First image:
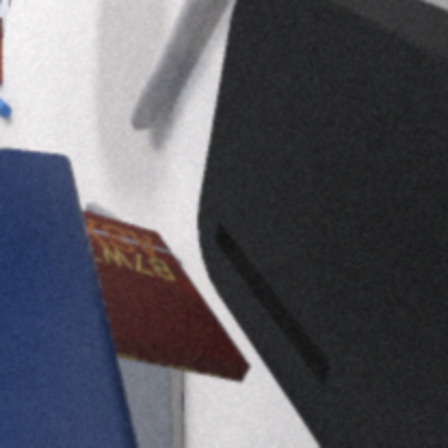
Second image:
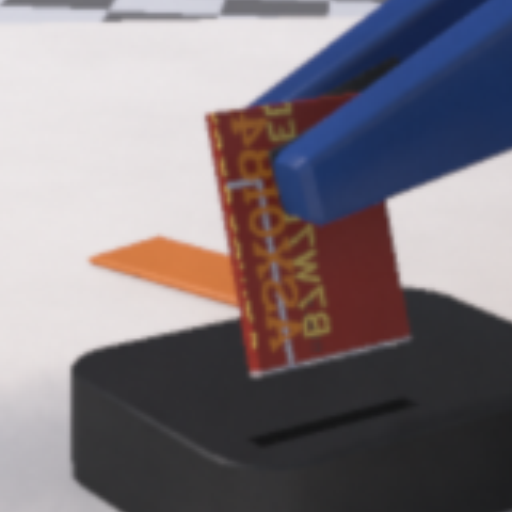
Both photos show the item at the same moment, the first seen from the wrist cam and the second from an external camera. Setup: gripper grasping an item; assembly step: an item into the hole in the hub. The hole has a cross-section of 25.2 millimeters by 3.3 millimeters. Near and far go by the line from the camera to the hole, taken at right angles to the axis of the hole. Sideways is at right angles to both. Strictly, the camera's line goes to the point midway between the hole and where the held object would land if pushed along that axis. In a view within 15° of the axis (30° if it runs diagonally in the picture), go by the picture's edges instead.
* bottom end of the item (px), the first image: x=196, y=297
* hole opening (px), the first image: x=264, y=293
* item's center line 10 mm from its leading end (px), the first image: x=130, y=280
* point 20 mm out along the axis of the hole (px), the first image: x=117, y=310
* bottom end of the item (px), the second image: x=333, y=357
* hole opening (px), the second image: x=335, y=421
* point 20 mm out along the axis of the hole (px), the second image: x=341, y=270
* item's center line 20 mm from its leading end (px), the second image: x=305, y=198
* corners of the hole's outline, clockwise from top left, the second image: x=246, y=438, x=404, y=397, x=420, y=405, x=261, y=447
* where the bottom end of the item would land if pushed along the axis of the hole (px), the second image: x=330, y=424
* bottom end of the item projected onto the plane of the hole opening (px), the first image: x=258, y=290

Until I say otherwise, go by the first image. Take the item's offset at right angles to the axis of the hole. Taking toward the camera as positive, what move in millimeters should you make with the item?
1.2 mm

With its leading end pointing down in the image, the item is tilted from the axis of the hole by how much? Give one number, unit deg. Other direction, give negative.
+14

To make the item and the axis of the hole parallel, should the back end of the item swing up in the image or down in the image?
down

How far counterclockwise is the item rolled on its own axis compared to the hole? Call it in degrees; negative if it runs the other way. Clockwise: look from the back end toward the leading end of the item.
+2

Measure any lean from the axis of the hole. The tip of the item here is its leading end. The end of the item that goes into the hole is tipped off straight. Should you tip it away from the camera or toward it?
toward

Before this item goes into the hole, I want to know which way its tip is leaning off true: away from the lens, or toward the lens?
Away from the lens
